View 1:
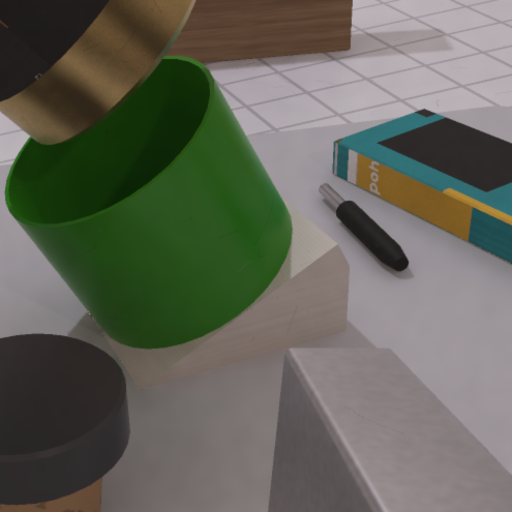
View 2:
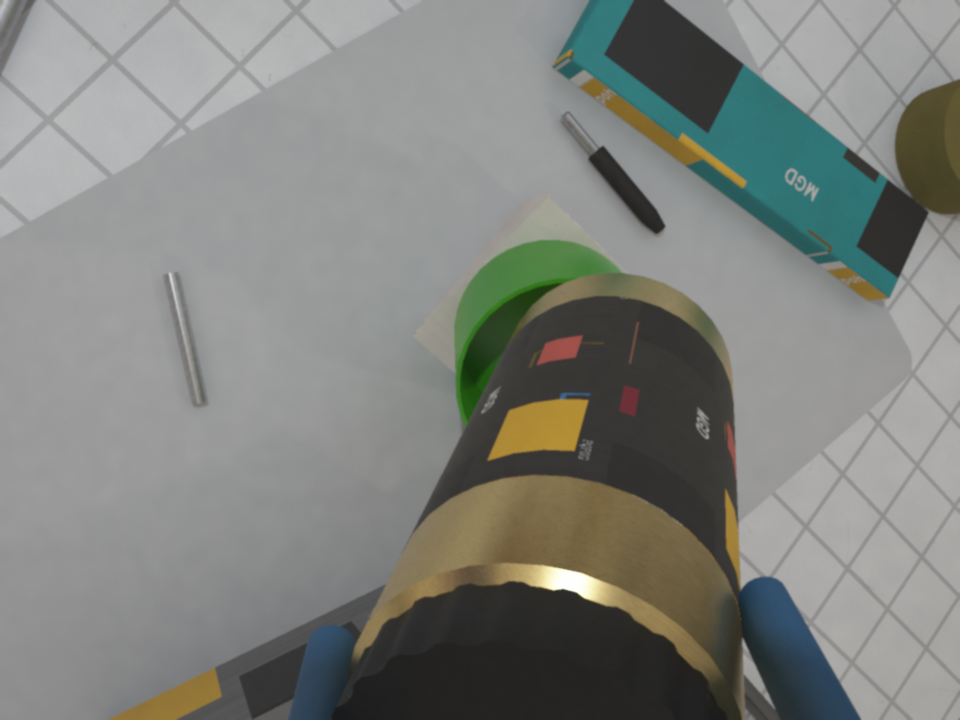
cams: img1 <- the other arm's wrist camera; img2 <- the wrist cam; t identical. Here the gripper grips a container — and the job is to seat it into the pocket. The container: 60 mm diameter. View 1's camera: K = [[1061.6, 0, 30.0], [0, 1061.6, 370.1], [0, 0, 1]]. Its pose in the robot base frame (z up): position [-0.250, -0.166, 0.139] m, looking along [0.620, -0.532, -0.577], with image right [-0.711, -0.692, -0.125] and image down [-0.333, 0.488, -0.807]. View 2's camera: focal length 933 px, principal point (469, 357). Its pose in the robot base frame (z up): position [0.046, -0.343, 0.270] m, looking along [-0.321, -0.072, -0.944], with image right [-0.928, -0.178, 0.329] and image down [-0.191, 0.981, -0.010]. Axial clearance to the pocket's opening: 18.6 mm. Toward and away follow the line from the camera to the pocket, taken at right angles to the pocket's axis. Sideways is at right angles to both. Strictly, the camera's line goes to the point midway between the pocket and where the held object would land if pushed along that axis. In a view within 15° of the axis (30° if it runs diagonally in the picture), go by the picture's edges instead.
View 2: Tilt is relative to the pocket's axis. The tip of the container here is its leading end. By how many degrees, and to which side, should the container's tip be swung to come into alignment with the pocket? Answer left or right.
16 degrees, left

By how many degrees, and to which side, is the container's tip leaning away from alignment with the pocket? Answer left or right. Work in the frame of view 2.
16 degrees, right

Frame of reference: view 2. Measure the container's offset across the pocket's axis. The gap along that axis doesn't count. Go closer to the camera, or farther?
Farther.

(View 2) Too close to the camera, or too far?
Too close.

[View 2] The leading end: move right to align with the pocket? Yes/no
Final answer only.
no

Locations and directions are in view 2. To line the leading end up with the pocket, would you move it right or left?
left
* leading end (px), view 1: (116, 51)
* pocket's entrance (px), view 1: (104, 138)
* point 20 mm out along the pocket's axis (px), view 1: (65, 81)
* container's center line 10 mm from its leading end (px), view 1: (88, 25)
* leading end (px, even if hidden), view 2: (616, 376)
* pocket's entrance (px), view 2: (565, 384)
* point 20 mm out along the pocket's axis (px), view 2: (574, 411)
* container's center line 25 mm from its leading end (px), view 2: (606, 419)
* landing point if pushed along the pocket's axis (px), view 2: (605, 353)
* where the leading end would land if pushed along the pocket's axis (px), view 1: (151, 106)
